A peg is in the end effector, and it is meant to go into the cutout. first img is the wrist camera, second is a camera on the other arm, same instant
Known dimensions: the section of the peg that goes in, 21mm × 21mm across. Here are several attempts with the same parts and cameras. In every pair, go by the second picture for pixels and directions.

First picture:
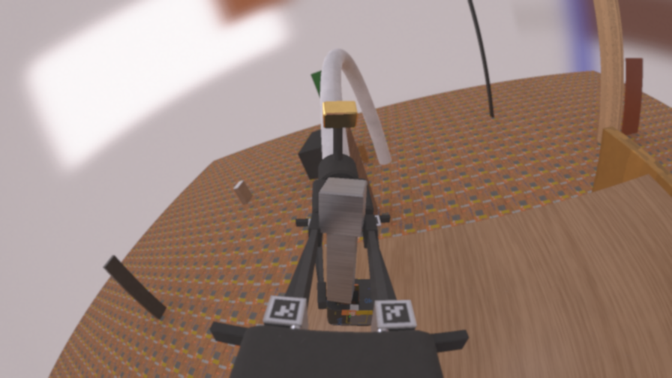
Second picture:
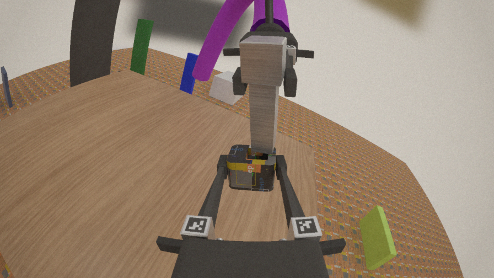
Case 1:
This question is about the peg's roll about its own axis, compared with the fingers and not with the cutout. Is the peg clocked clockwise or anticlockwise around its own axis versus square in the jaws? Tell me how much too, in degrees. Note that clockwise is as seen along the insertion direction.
clockwise, 9 degrees
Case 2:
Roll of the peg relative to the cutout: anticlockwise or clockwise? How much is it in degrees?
clockwise, 9 degrees
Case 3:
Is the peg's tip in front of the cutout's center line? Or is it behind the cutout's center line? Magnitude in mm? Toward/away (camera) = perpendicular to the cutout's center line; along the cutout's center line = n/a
behind, 3.5 mm
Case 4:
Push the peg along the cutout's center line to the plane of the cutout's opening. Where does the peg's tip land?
[263, 151]
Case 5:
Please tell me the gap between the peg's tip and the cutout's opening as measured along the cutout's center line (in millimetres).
7.3 mm

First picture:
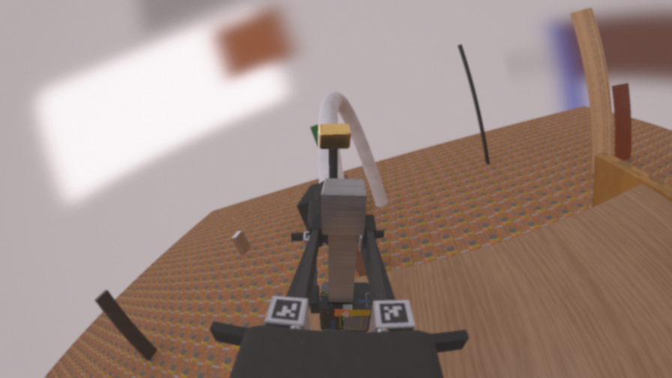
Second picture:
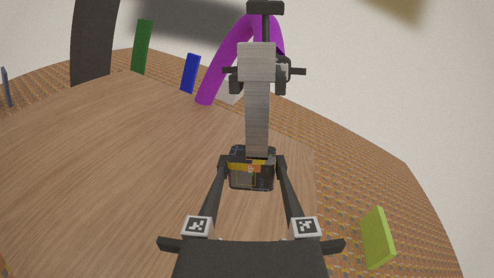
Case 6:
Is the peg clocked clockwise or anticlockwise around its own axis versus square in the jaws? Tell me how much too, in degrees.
0 degrees
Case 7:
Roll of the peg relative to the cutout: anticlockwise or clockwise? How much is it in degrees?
0 degrees
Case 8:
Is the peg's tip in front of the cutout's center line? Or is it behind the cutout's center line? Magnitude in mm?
0.0 mm
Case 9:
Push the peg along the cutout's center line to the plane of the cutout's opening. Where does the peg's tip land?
[257, 153]
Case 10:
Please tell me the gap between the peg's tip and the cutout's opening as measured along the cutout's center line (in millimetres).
2.4 mm

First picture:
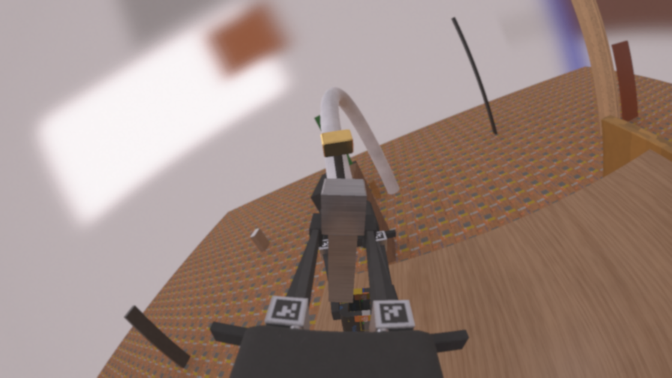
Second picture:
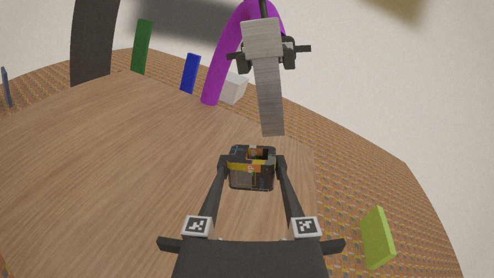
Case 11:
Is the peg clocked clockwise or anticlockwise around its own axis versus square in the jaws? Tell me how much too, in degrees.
0 degrees
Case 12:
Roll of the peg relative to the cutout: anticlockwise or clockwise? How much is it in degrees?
0 degrees
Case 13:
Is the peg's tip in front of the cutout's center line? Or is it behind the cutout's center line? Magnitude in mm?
behind, 6.8 mm
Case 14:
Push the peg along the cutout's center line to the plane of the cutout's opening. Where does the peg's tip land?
[272, 150]
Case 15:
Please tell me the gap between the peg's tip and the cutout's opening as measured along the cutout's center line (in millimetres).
22.8 mm

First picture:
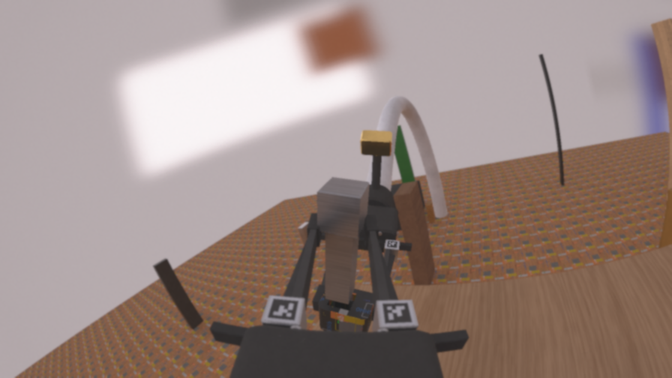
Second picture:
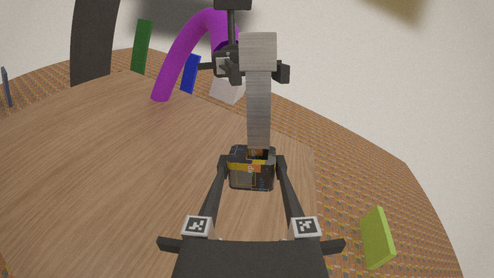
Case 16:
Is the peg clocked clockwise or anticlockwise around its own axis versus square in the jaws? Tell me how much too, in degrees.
clockwise, 16 degrees
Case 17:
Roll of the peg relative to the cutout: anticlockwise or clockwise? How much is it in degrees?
anticlockwise, 2 degrees
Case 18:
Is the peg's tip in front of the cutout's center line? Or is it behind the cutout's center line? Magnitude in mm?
behind, 2.1 mm
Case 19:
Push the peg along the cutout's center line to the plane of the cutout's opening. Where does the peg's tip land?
[258, 152]
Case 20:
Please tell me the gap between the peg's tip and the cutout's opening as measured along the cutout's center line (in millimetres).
10.5 mm
